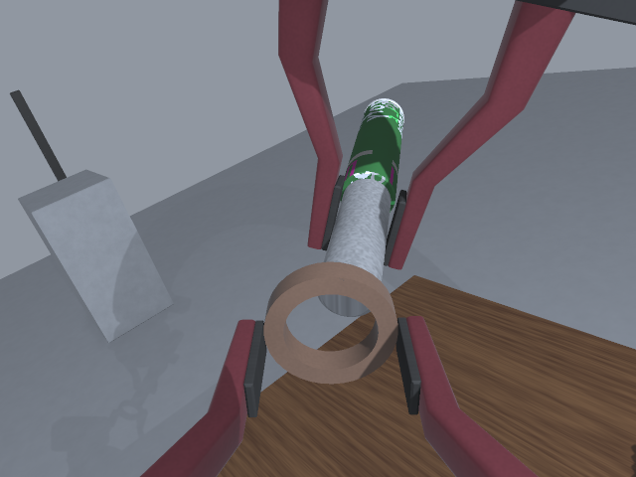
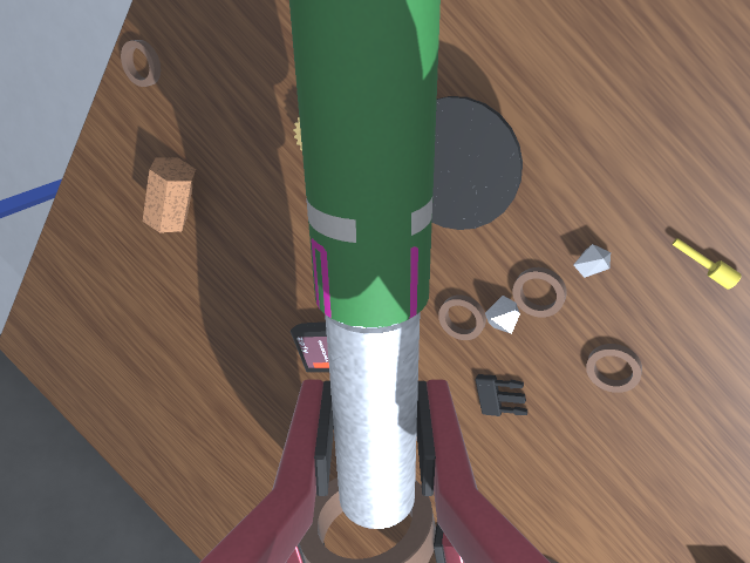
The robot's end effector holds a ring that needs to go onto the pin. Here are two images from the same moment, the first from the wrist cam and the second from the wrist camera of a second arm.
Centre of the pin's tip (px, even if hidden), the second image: (377, 500)
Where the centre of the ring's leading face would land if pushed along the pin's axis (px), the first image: (334, 297)
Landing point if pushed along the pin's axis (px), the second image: (363, 496)
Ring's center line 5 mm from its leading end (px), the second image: (368, 531)
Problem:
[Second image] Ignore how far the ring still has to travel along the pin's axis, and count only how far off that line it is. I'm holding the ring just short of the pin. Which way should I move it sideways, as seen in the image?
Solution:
Right.
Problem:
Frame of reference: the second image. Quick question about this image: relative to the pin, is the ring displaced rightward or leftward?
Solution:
It's displaced leftward.
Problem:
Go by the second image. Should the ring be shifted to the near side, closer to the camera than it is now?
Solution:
Yes
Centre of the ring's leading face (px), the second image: (364, 516)
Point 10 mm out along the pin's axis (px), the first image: (341, 321)
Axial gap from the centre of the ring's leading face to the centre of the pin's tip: 8 mm
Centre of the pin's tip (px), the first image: (346, 297)
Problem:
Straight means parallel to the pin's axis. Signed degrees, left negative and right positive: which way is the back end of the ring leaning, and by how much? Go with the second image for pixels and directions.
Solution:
+9°
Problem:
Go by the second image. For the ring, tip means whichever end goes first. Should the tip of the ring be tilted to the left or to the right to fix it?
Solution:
The tip should be tilted to the right.
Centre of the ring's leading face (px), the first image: (330, 316)
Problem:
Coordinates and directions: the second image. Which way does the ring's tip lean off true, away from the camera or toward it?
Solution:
Away
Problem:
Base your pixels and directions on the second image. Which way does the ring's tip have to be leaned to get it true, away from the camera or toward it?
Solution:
Toward
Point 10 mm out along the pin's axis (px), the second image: (377, 526)
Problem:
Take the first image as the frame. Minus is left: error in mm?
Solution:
-3 mm
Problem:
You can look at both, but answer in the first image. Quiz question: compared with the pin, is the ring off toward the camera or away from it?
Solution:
Away from it
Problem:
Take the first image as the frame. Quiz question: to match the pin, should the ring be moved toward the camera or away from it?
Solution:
Toward it
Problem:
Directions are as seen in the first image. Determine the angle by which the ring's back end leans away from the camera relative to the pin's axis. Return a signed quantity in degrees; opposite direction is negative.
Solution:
-6
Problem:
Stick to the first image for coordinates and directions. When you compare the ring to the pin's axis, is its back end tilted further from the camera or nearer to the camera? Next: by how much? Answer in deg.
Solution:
6° nearer
